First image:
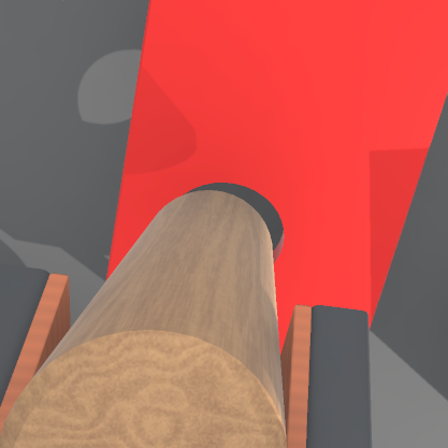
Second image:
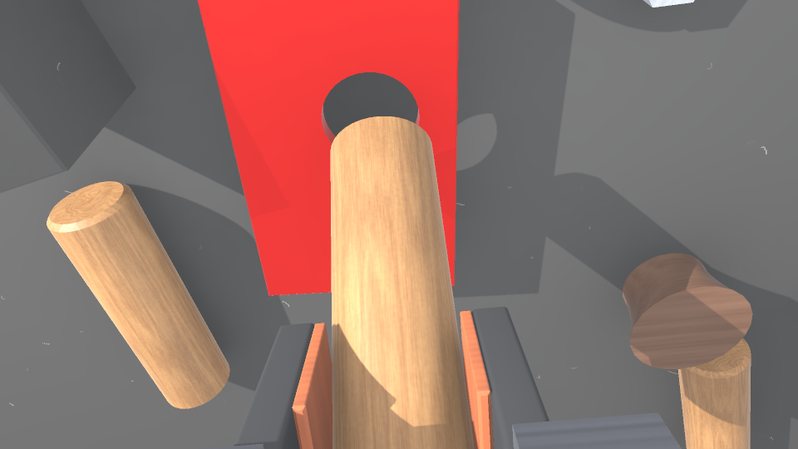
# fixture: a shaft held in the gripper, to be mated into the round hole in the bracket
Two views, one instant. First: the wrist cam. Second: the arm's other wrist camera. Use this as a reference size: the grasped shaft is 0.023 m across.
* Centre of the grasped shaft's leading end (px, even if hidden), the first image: [208, 251]
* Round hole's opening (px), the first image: [224, 235]
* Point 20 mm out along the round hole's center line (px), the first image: [214, 295]
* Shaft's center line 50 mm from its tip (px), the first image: [180, 347]
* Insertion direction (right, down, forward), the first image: [-0.09, -0.42, 0.90]
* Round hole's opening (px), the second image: [370, 119]
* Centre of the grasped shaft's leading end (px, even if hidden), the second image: [381, 147]
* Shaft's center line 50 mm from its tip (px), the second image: [396, 357]
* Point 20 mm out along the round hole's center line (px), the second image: [369, 161]
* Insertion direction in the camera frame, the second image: [-0.03, -0.59, 0.80]
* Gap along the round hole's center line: 10.2 mm
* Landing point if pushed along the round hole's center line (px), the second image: [381, 127]
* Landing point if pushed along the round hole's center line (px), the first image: [214, 223]
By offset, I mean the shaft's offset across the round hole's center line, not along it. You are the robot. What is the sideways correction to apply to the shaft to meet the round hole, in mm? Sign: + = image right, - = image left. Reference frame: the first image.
+2.3 mm
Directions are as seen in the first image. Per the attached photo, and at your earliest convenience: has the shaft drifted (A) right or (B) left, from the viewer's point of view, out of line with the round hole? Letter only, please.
B
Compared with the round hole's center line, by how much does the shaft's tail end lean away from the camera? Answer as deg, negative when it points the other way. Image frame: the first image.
-19
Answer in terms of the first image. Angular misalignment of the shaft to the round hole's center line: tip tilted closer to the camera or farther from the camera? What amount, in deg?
Farther, 19 deg
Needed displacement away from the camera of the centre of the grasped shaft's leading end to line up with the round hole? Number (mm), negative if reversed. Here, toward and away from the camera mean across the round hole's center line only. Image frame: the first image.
+2.4
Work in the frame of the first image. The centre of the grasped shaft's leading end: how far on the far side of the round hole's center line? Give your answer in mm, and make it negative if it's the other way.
-2.4
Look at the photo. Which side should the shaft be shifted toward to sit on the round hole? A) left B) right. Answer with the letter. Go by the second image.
A
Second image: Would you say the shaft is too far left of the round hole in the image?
No
